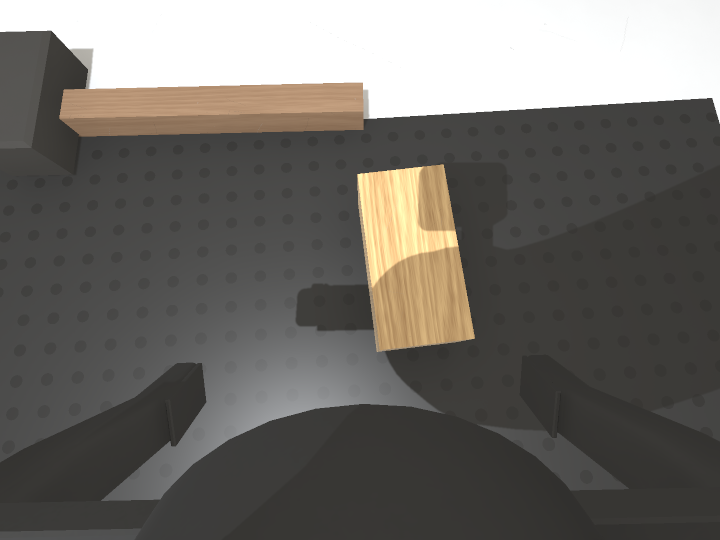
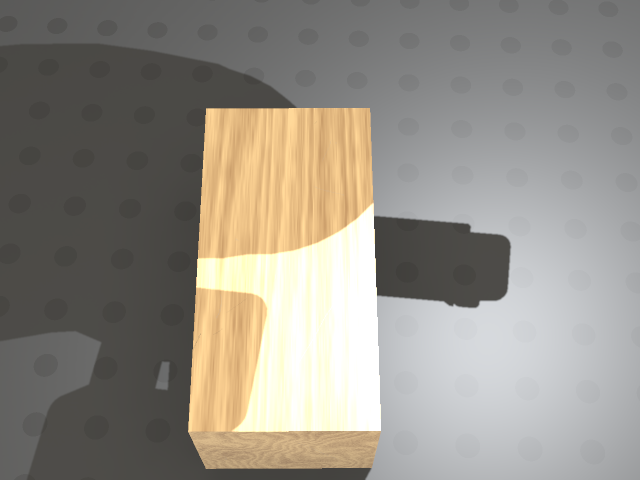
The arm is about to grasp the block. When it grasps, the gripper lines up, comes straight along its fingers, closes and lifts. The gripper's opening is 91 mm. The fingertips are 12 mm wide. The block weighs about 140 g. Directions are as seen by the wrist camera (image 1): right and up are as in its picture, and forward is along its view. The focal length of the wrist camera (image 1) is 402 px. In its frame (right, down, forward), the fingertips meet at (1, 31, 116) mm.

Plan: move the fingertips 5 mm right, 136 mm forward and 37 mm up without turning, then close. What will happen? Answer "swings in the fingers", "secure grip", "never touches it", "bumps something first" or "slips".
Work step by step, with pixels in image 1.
Open fingertips: (296, 262) and (442, 258)
Their height above the table: 15 mm
Way in: a finger hits the block at (464, 282).
Answer: bumps something first

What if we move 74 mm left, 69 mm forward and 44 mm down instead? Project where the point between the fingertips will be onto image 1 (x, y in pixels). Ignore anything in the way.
(201, 433)

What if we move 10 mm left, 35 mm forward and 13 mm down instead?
(334, 386)

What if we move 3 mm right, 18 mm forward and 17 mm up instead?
(369, 314)

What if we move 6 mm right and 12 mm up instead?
(381, 335)

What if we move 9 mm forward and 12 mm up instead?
(362, 330)

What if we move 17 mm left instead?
(305, 378)

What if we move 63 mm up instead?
(362, 160)

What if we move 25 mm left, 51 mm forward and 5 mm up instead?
(300, 333)
